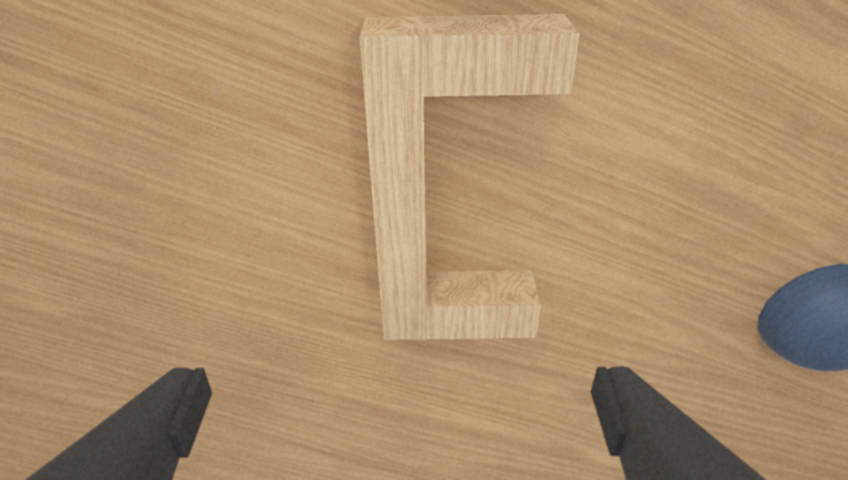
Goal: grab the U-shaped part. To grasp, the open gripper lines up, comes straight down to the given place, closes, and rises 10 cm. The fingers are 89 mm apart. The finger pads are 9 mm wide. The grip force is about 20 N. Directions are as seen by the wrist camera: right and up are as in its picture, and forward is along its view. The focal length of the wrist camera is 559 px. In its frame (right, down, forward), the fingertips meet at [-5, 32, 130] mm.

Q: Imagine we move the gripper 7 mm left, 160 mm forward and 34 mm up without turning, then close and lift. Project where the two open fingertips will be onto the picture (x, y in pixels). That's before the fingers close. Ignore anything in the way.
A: [313, 237] and [485, 237]

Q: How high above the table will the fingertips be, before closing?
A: 17 mm

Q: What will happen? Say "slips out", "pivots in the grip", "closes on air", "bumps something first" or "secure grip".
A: secure grip
